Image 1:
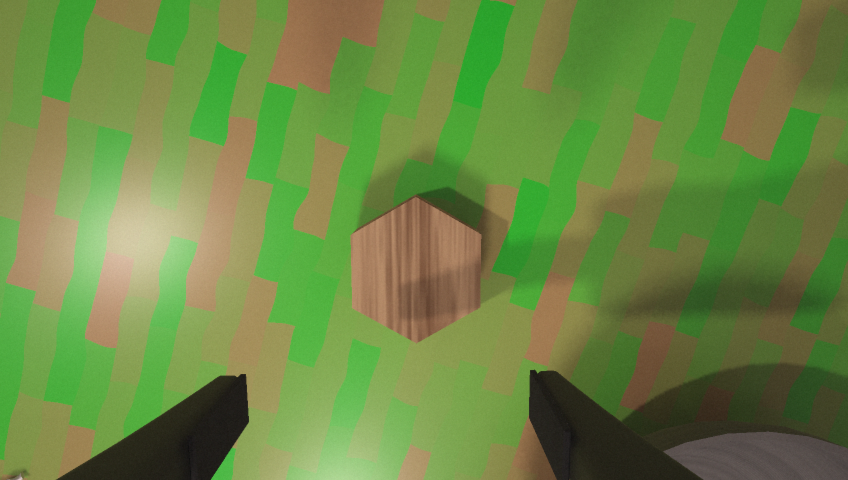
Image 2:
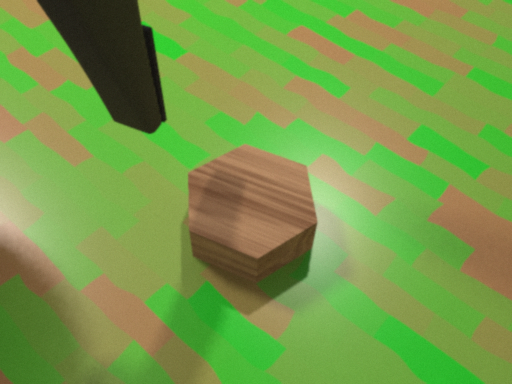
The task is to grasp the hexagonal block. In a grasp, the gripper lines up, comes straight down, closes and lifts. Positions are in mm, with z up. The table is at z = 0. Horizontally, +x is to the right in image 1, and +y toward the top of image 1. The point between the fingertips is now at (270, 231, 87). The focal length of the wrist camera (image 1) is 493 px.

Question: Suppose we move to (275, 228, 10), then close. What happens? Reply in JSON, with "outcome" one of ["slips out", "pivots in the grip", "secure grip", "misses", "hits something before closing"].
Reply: {"outcome": "slips out"}

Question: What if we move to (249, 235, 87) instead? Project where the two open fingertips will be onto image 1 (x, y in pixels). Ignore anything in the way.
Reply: (170, 386) and (453, 382)
